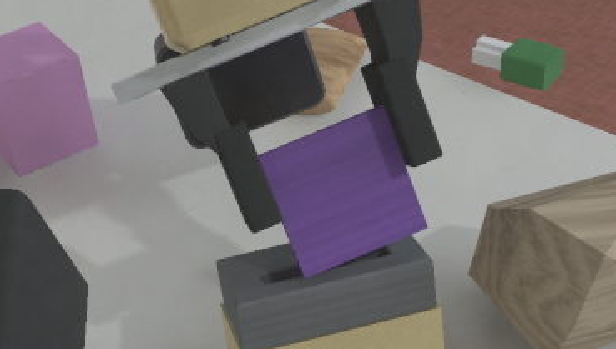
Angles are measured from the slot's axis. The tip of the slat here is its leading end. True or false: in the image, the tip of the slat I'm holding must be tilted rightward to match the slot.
False
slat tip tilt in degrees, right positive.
14
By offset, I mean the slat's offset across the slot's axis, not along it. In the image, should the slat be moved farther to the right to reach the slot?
No
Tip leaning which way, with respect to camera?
Toward the camera.
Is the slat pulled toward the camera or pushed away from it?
pulled
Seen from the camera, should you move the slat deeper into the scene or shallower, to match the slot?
Deeper
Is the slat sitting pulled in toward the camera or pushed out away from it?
Pulled in toward the camera, 4.0 mm.
